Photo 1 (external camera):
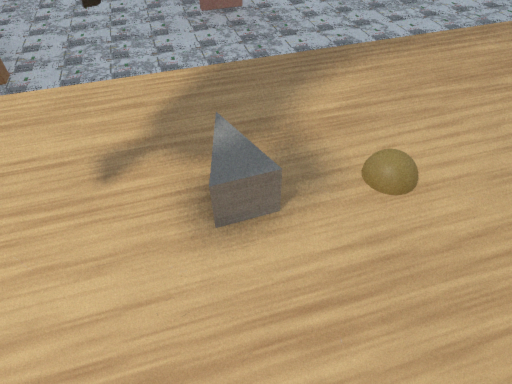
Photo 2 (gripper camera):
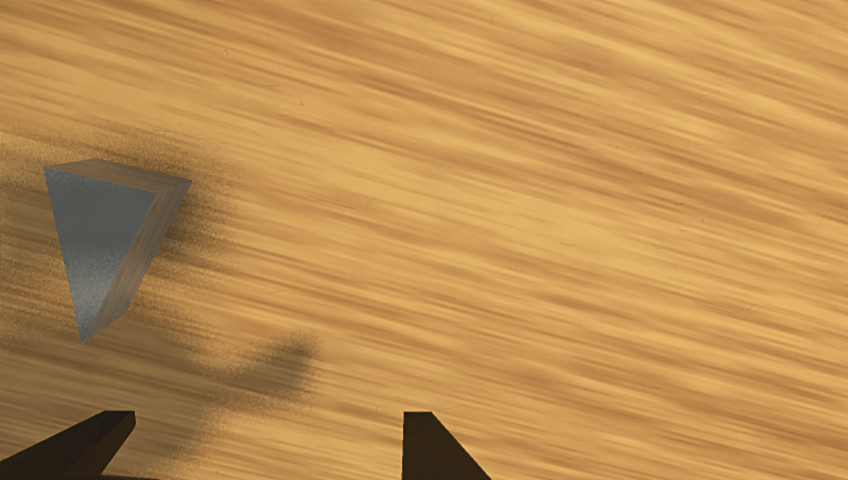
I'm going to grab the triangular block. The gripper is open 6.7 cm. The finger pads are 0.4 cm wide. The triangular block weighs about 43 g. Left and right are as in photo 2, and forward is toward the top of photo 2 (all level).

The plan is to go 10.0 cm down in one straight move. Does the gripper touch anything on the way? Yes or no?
No
